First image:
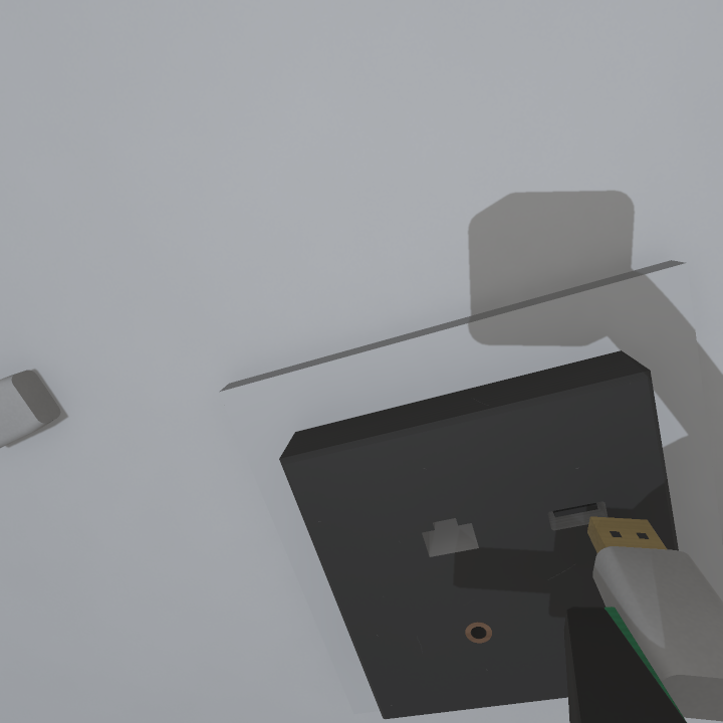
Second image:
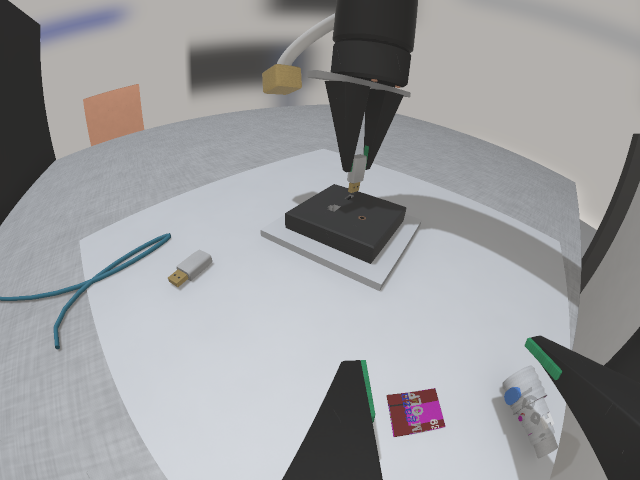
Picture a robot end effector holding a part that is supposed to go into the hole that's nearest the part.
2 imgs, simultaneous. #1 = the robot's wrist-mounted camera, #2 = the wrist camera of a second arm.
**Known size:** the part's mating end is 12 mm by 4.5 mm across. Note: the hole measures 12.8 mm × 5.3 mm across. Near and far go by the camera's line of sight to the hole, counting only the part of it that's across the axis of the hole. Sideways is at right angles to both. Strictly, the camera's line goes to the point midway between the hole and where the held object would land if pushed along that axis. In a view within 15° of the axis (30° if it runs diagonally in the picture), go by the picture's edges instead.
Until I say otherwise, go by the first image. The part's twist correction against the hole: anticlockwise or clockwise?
The twist correction is anticlockwise.
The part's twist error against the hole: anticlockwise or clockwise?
The twist error is clockwise.
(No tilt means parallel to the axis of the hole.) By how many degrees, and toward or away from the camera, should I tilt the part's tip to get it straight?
2.5 degrees, away from the camera.
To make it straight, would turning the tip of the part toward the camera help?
No
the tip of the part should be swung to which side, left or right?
left
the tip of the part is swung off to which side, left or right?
right
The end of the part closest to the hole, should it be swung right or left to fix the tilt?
It should be swung left.
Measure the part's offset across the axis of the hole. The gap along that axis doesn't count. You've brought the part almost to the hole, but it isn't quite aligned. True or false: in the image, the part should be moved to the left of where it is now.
True
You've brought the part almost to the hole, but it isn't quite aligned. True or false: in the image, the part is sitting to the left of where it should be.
False
